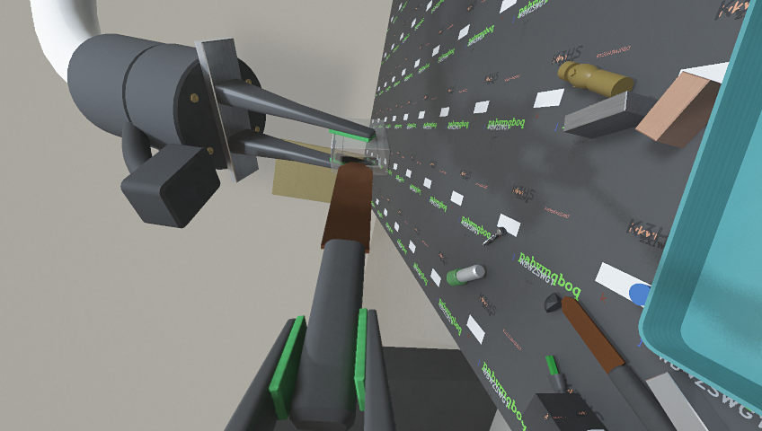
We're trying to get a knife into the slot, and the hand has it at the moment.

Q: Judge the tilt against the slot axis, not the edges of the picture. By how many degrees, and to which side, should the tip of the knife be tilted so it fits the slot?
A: 4° to the left
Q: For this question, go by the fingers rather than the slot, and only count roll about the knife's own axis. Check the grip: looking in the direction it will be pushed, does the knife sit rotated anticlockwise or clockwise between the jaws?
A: It sits rotated clockwise between the jaws.
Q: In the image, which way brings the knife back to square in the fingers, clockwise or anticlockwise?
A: anticlockwise
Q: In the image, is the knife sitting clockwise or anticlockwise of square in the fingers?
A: clockwise
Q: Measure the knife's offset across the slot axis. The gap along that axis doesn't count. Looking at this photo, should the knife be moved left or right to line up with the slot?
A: It should be moved right.
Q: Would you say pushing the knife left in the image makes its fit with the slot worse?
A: Yes
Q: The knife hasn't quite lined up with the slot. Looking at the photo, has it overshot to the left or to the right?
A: It has overshot to the left.
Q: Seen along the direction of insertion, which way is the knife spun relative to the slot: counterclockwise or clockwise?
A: It's spun clockwise.
